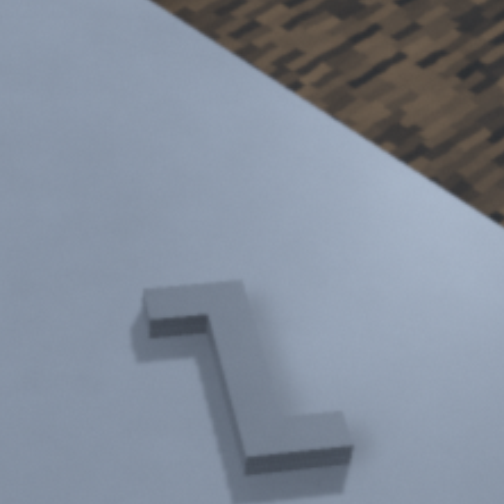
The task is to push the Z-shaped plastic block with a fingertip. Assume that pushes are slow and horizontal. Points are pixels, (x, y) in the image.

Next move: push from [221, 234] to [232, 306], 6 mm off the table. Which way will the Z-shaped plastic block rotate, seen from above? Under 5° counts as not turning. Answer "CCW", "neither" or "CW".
neither
